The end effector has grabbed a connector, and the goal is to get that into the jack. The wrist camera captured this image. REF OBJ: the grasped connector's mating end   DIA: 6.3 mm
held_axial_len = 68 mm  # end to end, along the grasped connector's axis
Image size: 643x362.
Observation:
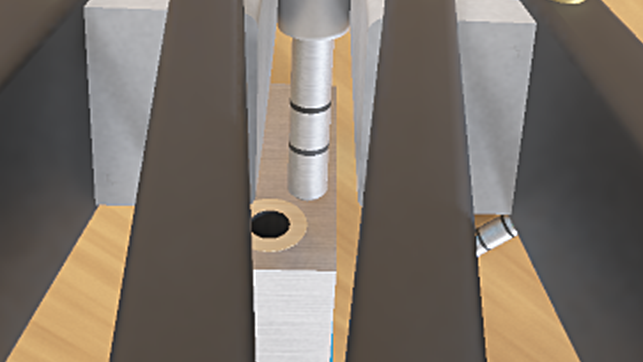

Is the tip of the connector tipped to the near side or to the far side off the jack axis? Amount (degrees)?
near side, 7.8 degrees
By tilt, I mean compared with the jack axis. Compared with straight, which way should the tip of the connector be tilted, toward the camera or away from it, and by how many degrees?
Away from the camera, 7.8°
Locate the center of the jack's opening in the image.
(269, 224)
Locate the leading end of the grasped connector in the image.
(307, 193)
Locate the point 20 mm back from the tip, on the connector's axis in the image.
(311, 83)
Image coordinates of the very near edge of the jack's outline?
(268, 239)
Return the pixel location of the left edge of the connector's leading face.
(293, 192)
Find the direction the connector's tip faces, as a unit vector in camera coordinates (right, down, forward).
[-0.06, 0.92, 0.39]
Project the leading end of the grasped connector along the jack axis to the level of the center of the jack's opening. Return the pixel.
(305, 224)
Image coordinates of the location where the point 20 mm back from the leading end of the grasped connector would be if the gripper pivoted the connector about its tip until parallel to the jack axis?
(312, 93)
